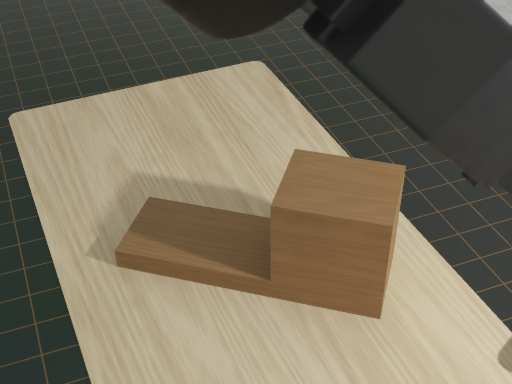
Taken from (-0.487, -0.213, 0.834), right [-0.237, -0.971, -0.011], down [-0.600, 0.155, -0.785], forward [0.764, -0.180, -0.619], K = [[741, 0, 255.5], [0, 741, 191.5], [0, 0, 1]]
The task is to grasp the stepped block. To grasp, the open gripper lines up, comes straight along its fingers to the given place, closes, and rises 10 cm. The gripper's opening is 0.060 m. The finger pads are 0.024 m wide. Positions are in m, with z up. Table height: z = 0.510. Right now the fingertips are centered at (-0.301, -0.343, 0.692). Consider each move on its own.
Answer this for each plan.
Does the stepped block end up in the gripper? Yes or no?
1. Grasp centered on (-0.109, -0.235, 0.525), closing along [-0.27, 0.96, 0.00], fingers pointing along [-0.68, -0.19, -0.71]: No
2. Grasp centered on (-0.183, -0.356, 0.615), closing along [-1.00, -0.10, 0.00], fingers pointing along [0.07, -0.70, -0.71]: No
